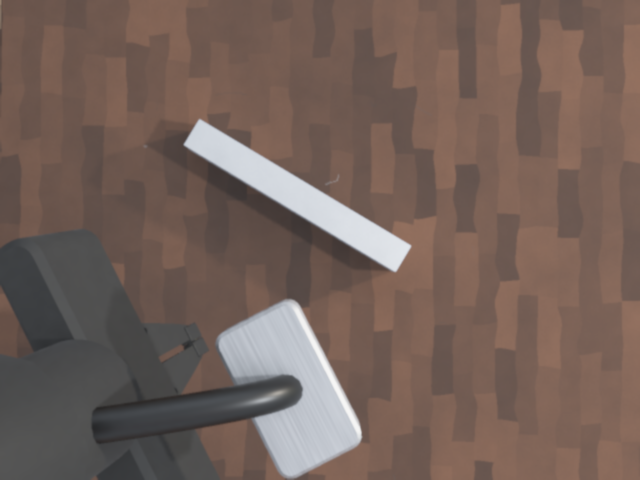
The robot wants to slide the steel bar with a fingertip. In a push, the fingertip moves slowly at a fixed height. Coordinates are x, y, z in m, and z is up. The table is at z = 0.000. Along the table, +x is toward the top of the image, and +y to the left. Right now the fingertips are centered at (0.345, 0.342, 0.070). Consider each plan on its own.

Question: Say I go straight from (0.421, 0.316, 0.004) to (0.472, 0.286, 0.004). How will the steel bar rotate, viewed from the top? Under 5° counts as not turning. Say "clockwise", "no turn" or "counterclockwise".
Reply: clockwise

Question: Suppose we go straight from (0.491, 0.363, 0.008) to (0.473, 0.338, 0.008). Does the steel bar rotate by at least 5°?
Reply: No

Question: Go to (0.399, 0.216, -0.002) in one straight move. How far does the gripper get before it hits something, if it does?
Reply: About 0.124 m
